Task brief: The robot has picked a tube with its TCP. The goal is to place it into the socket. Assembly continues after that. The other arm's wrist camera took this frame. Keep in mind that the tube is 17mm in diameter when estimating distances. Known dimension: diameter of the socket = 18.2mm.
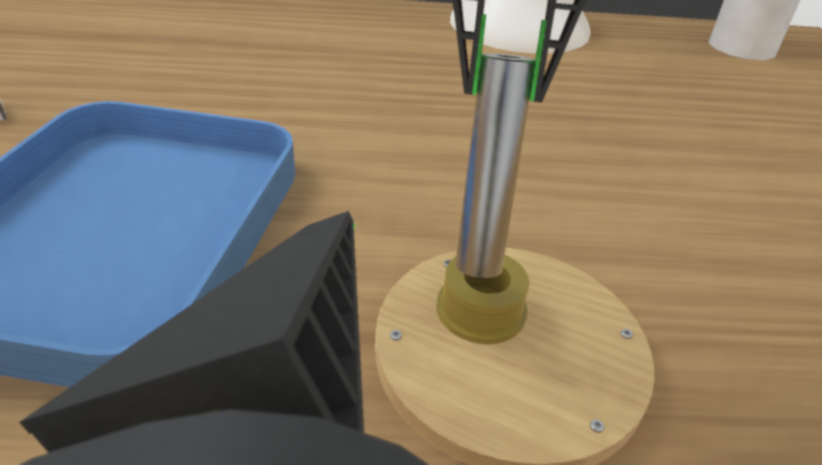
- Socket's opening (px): (487, 276)
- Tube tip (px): (478, 266)
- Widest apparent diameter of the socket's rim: 48 px
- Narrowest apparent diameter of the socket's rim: 32 px
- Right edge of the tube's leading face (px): (502, 270)
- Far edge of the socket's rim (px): (490, 261)
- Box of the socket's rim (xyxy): [463, 261, 511, 293]
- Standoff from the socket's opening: 12.2 mm
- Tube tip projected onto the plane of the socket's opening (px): (474, 291)
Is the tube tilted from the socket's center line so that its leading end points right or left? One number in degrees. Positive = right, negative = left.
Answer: 1.9
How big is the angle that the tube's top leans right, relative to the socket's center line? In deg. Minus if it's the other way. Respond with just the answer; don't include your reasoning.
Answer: -1.9
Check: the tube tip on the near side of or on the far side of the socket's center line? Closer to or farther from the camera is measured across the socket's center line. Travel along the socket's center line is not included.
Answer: Near side
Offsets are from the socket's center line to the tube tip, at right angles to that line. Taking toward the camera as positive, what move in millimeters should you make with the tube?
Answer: -9.1 mm
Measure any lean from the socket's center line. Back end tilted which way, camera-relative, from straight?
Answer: Away from the camera.
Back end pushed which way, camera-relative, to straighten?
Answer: Toward the camera.
